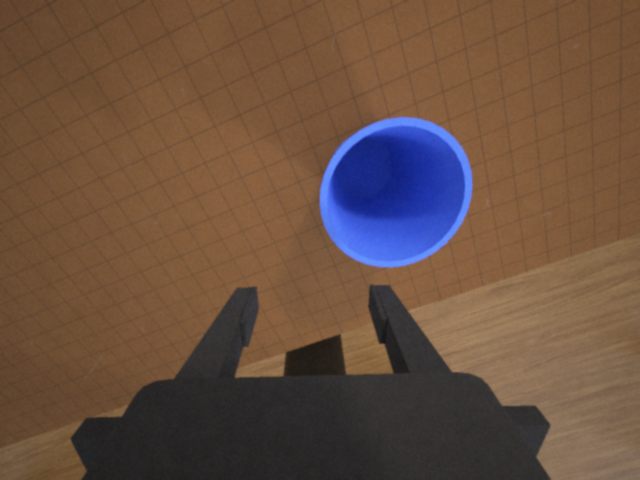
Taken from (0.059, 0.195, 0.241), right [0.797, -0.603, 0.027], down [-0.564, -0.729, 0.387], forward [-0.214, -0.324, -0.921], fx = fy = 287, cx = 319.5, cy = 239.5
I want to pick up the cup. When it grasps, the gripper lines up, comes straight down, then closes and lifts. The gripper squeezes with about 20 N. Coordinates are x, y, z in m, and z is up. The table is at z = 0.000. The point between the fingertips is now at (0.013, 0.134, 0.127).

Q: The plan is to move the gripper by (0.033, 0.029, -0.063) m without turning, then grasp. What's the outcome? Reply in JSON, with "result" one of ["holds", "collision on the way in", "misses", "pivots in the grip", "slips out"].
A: {"result": "holds"}
